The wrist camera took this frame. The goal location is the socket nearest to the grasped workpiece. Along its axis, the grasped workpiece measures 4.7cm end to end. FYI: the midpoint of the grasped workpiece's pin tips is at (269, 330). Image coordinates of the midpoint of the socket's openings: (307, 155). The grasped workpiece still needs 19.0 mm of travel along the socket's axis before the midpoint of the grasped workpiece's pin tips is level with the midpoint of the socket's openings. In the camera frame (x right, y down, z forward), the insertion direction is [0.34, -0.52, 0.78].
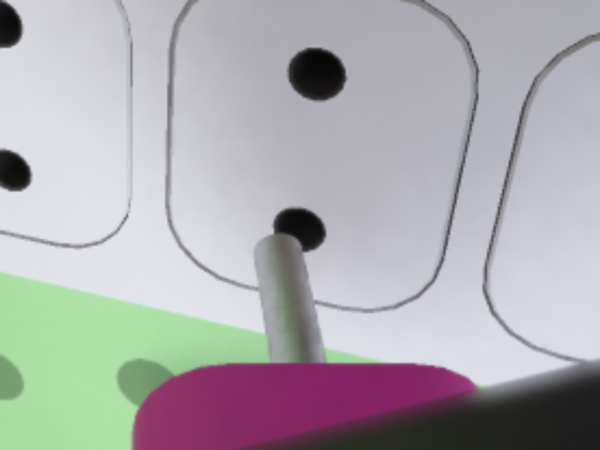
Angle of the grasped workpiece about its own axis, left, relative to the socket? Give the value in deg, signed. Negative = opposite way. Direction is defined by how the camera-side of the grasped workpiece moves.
0.0

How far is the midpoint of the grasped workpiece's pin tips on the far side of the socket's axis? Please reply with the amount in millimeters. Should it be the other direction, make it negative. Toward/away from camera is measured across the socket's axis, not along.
7.5

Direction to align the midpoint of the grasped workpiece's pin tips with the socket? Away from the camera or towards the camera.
towards

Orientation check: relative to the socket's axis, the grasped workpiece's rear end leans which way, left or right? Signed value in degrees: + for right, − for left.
19.6

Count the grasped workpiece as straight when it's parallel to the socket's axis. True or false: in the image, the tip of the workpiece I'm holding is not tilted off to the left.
False

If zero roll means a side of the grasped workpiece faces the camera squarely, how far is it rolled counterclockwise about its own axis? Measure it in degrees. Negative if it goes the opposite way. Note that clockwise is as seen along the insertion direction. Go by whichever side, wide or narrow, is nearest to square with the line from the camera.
-11.1
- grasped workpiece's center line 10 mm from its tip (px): (281, 408)
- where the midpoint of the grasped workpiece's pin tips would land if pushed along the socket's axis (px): (310, 220)
